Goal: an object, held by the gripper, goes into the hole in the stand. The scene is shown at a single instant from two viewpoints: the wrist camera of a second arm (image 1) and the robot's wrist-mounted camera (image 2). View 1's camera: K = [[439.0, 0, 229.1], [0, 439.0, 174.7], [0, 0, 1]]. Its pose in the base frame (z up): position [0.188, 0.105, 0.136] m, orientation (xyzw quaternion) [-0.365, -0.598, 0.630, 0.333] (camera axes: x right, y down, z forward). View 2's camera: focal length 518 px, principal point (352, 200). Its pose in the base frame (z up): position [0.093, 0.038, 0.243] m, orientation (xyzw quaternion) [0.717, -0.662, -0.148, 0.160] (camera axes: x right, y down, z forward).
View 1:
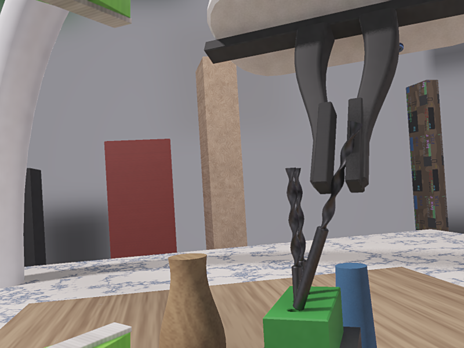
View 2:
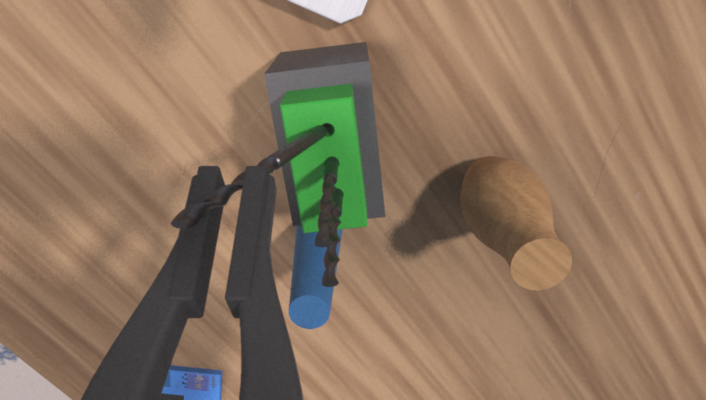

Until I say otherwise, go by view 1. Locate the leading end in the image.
(297, 308)
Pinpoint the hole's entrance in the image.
(293, 309)
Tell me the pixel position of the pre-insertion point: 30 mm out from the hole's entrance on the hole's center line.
(287, 224)
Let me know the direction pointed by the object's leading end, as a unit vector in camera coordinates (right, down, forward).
[-0.26, 0.95, 0.16]
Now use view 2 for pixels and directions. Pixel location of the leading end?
(321, 131)
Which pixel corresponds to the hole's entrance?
(327, 130)
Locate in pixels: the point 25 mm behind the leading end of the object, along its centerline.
(282, 156)
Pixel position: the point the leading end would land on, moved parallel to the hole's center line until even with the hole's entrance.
(321, 130)
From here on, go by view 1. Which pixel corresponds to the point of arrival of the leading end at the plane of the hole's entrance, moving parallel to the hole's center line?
(298, 310)
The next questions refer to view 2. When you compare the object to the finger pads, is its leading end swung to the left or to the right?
right
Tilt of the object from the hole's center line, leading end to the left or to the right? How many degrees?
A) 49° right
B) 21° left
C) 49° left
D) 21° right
D
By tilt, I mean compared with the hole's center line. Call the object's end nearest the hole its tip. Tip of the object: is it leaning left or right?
Right.
